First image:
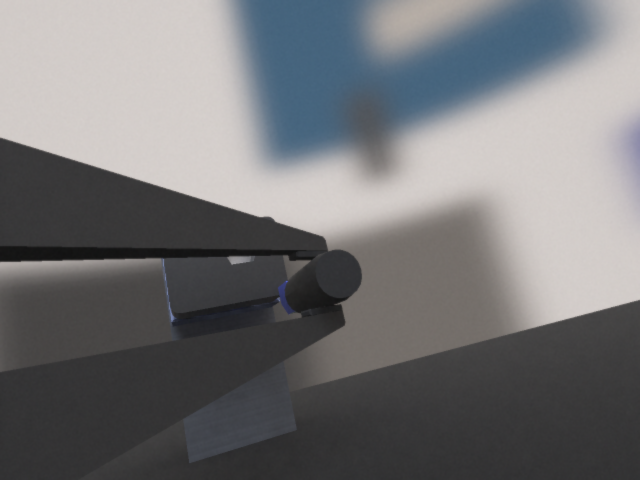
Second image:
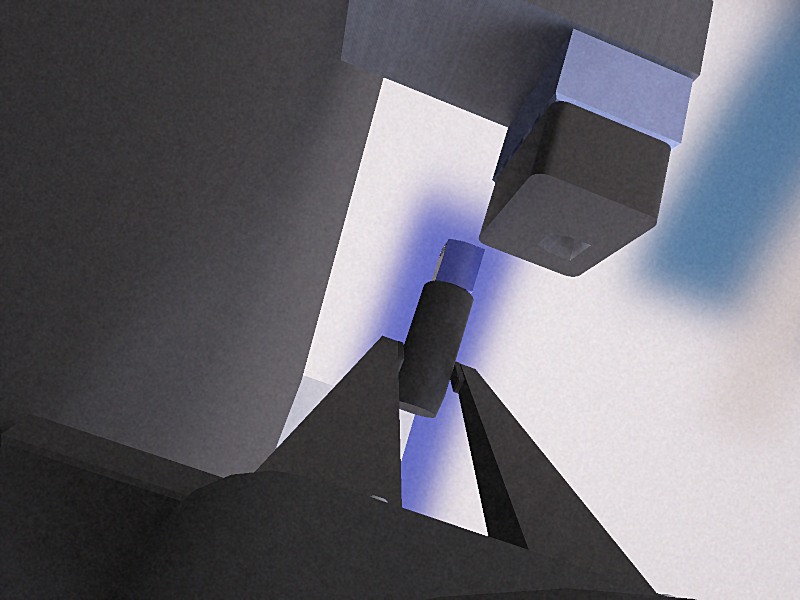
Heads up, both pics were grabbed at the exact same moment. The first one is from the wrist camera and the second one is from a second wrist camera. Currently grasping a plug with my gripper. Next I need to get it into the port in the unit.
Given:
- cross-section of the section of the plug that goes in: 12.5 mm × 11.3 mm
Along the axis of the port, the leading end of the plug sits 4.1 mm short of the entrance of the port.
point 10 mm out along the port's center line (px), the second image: [554, 276]
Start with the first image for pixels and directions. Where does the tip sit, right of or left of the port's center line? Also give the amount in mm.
right, 23 mm
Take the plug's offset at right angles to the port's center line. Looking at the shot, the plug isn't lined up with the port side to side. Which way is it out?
Right
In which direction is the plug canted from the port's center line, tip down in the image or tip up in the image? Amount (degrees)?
up, 0.5°
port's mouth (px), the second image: [561, 246]
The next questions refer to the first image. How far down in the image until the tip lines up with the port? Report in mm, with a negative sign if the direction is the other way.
-20
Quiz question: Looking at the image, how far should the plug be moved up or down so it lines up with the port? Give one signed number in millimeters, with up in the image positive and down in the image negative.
+20 mm
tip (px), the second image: [462, 249]
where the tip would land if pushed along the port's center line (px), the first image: [293, 299]
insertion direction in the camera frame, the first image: [-0.30, 0.28, 0.91]
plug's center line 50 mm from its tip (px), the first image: [336, 274]
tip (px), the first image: [295, 298]
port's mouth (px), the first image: [240, 249]
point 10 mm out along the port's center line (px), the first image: [243, 242]
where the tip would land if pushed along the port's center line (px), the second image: [465, 238]
